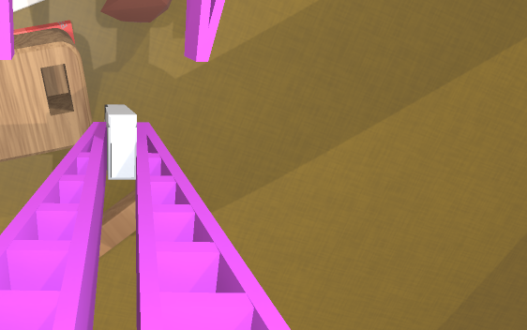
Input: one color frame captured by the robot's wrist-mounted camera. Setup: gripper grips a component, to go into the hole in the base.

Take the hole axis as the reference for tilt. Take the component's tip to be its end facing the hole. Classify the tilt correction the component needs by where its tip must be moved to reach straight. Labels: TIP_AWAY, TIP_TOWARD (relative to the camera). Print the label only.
TIP_TOWARD

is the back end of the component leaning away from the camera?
no

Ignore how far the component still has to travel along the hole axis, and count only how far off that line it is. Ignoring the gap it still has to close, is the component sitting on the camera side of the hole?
No

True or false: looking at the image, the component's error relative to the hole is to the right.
True

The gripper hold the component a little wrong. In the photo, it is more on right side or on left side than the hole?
Right side

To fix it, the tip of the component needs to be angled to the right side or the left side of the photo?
It needs to be angled to the left side.

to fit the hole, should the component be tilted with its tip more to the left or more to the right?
left

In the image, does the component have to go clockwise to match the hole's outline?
No.

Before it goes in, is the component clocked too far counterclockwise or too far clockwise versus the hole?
clockwise
